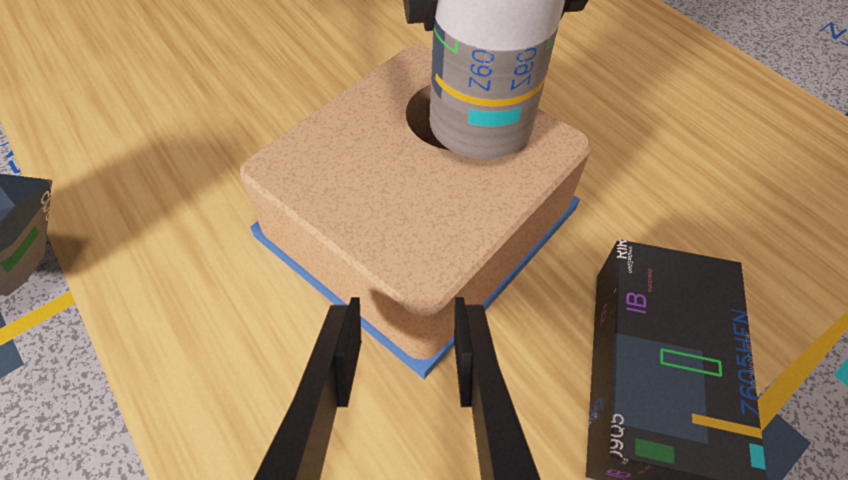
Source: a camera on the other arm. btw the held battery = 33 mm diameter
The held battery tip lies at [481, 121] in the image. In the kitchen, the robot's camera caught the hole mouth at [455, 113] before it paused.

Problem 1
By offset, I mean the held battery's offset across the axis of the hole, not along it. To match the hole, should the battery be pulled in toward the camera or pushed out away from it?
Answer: Pushed out

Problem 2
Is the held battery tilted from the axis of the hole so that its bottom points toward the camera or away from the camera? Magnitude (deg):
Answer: 0 degrees

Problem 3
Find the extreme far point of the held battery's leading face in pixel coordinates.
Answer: [484, 87]

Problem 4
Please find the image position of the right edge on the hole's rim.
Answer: [506, 119]

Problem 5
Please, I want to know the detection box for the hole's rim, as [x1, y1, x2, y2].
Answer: [405, 80, 506, 150]

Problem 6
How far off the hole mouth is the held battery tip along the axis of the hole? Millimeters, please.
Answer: 4.1 mm

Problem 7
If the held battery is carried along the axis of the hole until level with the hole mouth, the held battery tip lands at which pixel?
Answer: [479, 130]

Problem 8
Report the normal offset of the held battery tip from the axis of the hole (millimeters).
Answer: 10.8 mm
